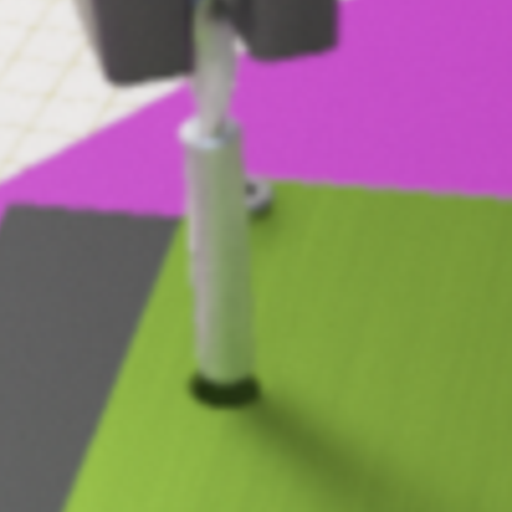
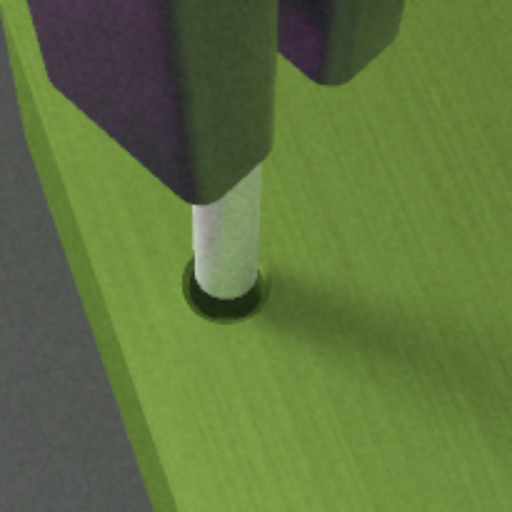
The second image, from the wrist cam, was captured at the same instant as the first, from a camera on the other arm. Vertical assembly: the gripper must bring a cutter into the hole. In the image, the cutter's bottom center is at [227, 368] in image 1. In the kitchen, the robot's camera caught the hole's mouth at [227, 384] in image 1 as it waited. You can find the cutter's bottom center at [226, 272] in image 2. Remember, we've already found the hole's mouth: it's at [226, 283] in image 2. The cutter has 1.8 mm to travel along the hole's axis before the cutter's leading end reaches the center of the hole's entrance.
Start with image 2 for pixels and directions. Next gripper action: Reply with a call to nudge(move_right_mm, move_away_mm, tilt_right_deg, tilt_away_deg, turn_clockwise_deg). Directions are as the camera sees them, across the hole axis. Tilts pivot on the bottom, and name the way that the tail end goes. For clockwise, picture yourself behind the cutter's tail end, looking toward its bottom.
nudge(0.0, -0.2, 0, 0, 0)
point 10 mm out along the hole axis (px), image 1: [222, 297]
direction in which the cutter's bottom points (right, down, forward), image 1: [0.04, 0.81, 0.59]
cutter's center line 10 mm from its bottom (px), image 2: [226, 221]
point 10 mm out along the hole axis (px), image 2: [226, 232]
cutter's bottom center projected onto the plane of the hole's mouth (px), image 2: [226, 281]
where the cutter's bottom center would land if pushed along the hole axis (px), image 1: [228, 383]
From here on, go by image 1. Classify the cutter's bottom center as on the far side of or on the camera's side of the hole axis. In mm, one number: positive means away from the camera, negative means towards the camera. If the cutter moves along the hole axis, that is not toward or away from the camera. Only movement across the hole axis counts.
0
